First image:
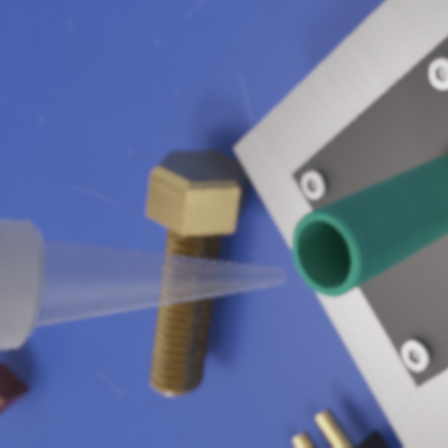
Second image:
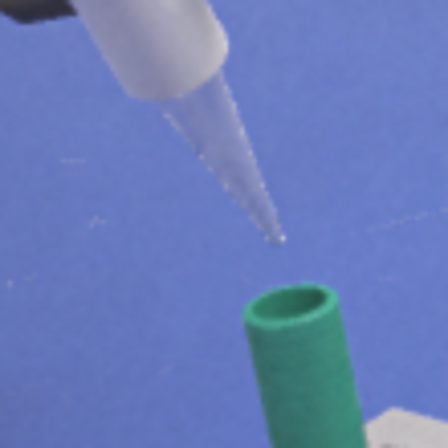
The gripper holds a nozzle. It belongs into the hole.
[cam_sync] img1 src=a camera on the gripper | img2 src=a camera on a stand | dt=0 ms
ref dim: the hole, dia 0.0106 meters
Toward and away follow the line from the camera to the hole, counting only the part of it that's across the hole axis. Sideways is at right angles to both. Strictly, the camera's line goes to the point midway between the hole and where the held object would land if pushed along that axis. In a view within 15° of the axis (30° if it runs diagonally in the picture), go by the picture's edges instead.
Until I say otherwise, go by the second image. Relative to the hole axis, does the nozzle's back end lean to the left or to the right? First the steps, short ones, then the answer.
Tip at (277,241)
30 mm back along its center line: (192,93)
If it were straight, that would be at (235,41)
The difference has a component of 51.9 px to the left
At about 7.8 px/mm, that's 51.9 / 7.8 = 6.7 mm
Its back end leans asin(6.7 / 30) = 13° that way, so its tip points to the right
Answer: left

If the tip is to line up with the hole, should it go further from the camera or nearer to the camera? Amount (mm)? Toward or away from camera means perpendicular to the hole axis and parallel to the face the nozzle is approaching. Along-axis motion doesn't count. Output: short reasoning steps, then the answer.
The second image: tip at (277,241), hole at (289,303)
The first image: tip at (283,276), hole at (323,254)
Let g be the gap along the axis, d the offset away from the second image's camera, and s the offset to the right in the second image
s ≈ 0.2 mm
In the second image it looks 8.8 mm out along the axis: 0.92 g + 0.4 d = 8.8
In the first image it looks 6.5 mm out along the axis: 0.68 g - 0.64 d + 0.36 s = 6.5
Solving: g = 9.5 mm, d = 0.1 mm
Answer: 0.1 mm nearer

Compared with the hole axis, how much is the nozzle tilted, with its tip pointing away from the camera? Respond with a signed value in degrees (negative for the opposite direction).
21
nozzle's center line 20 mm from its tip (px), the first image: (150,279)
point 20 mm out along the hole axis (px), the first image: (232,300)
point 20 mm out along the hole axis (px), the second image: (262,174)
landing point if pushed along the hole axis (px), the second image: (290,302)
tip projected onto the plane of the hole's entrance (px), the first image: (324,255)

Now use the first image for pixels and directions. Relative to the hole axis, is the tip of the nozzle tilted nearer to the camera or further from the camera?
nearer
